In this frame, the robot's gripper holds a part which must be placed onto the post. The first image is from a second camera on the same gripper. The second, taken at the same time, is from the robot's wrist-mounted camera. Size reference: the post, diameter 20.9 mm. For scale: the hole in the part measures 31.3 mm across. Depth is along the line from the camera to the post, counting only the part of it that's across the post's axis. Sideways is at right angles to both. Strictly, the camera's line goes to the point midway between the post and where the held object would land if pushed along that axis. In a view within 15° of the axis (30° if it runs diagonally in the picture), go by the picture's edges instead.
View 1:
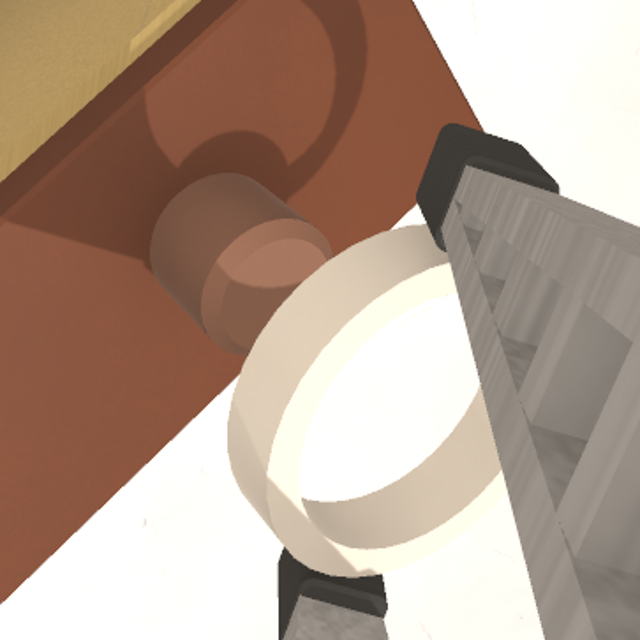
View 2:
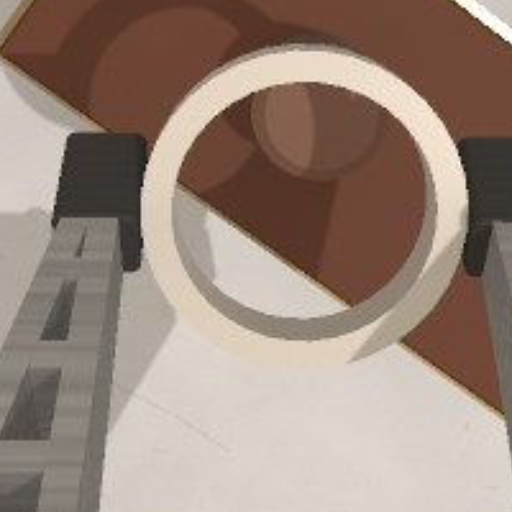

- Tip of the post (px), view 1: [277, 295]
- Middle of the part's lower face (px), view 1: [380, 382]
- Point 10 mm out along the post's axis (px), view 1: [316, 331]
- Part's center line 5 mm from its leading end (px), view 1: [407, 406]
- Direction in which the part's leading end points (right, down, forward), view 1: [-0.50, -0.41, 0.77]
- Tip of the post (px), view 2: [321, 114]
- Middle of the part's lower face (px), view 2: [301, 198]
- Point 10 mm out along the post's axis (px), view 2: [326, 125]
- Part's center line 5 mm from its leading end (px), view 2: [303, 207]
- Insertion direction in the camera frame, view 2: [-0.01, -0.17, 0.99]
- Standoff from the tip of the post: 0.0297 m
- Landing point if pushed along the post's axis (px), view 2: [292, 153]
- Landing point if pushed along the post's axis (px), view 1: [249, 264]
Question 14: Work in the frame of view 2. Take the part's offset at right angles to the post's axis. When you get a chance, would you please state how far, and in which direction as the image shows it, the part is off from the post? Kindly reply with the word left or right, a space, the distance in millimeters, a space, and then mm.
left 4.3 mm
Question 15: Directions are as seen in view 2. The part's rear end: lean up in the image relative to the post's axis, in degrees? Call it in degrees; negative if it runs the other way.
0
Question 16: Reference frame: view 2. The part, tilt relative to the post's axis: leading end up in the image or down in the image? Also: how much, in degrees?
0°
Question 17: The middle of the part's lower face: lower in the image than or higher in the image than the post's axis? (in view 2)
Lower
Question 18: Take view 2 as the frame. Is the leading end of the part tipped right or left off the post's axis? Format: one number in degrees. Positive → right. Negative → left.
0
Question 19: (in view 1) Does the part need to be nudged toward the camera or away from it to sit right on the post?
Away from it
